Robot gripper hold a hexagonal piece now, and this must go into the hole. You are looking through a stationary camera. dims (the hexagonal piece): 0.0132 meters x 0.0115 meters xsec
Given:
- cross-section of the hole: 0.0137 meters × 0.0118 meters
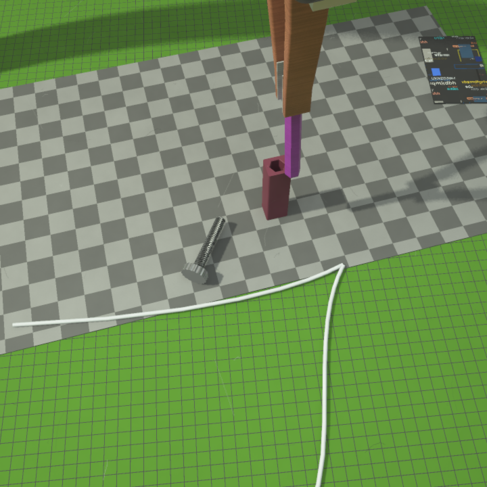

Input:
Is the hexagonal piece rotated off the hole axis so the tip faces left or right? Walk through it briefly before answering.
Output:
Tip at x=292, y=172
50 mm back along its center line: x=293, y=132
If it were straight, that would be at x=296, y=132
The difference has a component of 3.5 px left
At about 1.32 px/mm, that's 3.5 / 1.32 = 2.7 mm
Its back end leans asin(2.7 / 50) = 3° that way, so its tip points right
Final answer: right

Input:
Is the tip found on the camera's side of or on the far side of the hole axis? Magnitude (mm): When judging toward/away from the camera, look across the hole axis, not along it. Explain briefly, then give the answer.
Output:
Tip at x=292, y=172, hole at x=277, y=165
Gap along the axis ≈ 6.5 mm
Pushed straight in, it lands at x=292, y=176
Its miss has a component of 10.2 px towards the camera
Scale that way ≈ 0.94 px/mm
Offset = 10.2 / 0.94 = 10.9 mm
Final answer: 10.9 mm to the camera's side

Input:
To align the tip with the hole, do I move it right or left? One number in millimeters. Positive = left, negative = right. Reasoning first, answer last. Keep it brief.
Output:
Tip at x=292, y=172, hole at x=277, y=165
Gap along the axis ≈ 6.5 mm
Pushed straight in, it lands at x=292, y=176
Its miss has a component of 15.5 px right
Scale that way ≈ 1.17 px/mm
Offset = 15.5 / 1.17 = 13.2 mm
Final answer: 13.2

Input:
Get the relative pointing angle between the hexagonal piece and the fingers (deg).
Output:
0

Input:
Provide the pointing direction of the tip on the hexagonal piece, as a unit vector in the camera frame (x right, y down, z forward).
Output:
[0.07, 0.50, 0.87]

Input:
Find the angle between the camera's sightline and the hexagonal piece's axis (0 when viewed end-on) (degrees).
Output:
37
